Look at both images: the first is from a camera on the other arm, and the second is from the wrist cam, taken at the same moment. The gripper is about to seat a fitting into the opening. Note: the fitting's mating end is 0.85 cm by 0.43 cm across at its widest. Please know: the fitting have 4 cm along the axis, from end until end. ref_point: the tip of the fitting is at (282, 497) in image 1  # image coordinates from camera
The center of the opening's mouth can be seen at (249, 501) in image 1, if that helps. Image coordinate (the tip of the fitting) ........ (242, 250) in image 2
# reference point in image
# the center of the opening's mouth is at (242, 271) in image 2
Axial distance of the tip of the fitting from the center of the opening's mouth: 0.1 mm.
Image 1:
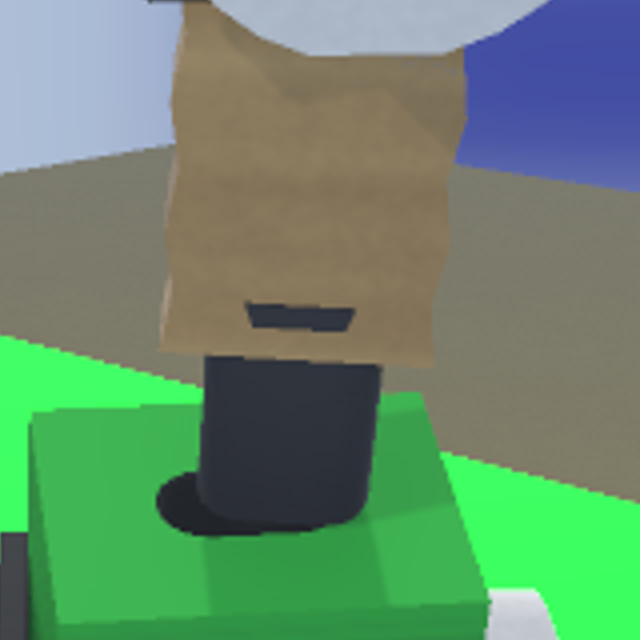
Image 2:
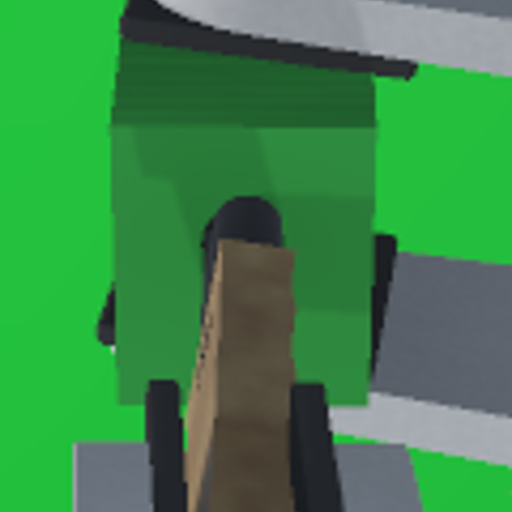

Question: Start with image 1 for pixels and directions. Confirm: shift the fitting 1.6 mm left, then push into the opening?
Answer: Not yet. Turn the fitting 10 degrees counterclockwise, as seen from its back end. Then make that move, and slide it straight in.
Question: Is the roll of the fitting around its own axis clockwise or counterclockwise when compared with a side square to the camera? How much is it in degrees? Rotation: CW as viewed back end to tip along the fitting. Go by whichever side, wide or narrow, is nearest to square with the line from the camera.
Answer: counterclockwise, 2 degrees
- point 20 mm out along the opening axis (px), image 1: (276, 160)
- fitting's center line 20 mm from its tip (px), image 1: (312, 155)
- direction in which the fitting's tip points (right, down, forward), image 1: [-0.01, 0.79, 0.61]
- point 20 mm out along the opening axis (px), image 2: (237, 448)
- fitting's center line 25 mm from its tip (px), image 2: (235, 476)
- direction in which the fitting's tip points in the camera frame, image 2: [0.08, -0.51, 0.86]
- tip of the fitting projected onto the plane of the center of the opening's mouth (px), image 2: (242, 249)
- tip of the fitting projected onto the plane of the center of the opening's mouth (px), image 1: (281, 499)
